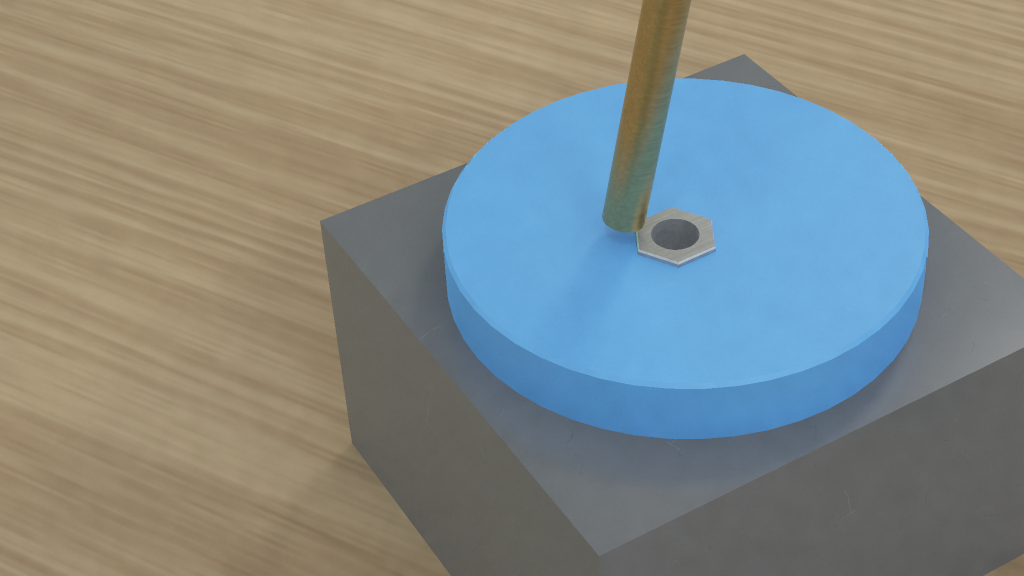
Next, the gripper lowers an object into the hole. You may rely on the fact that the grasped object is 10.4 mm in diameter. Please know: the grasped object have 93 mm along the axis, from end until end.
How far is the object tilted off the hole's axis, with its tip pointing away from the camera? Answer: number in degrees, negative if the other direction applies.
-1
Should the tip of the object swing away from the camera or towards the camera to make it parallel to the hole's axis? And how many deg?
away, 1°
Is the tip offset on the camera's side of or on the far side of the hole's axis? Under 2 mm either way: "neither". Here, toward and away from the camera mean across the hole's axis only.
neither
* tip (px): (623, 218)
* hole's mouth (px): (675, 234)
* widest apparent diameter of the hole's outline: 49 px
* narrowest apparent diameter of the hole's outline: 31 px
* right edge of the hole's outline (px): (699, 234)
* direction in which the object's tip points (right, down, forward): [-0.12, 0.75, 0.65]
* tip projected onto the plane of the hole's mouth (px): (623, 230)
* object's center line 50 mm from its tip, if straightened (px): (622, 43)
